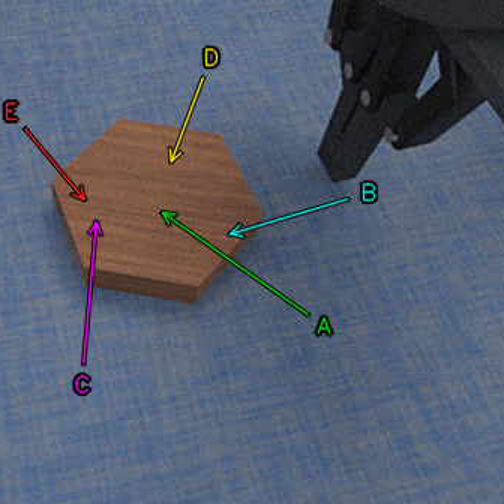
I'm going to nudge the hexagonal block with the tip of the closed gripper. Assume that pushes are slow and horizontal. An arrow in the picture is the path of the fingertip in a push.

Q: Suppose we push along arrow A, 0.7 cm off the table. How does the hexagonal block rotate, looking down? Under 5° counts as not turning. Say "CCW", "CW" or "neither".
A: neither
